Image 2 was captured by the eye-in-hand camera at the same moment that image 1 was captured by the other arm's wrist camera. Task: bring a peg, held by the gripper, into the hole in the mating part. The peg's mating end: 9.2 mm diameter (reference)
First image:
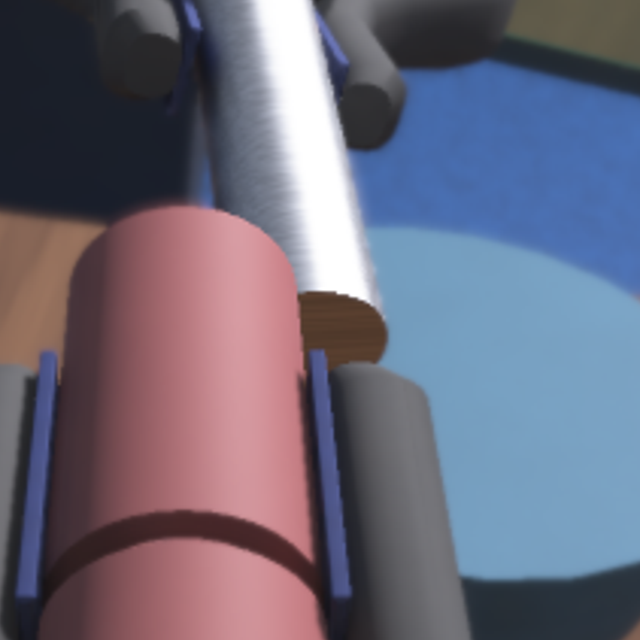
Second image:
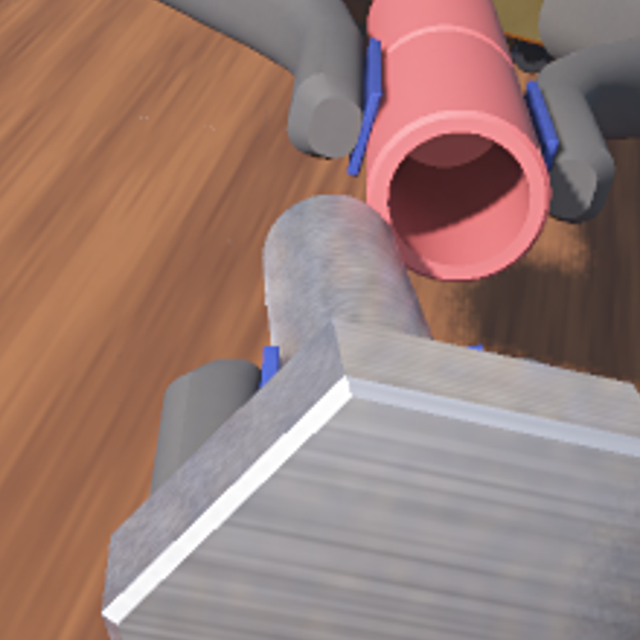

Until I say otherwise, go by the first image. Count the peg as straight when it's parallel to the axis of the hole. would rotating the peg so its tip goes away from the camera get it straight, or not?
no
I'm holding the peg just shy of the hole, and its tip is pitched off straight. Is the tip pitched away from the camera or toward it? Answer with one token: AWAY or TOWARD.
AWAY
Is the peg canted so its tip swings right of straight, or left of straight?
Right
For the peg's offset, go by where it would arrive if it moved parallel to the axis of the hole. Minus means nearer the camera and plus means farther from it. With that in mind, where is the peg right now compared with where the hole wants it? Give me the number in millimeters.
+6.2 mm
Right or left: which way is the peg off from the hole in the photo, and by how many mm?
Right, 7.1 mm
